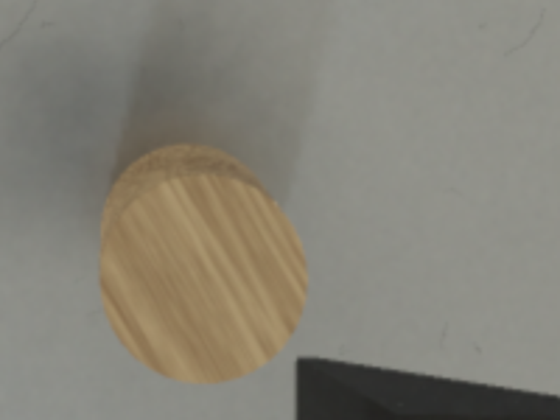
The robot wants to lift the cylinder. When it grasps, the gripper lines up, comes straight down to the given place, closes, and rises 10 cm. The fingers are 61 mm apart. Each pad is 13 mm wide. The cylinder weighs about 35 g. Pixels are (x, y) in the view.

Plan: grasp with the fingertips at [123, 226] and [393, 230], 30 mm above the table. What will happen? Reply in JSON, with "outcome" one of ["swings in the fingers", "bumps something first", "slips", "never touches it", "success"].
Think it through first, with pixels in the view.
Way in: a finger hits the cylinder at [115, 223].
Answer: {"outcome": "bumps something first"}
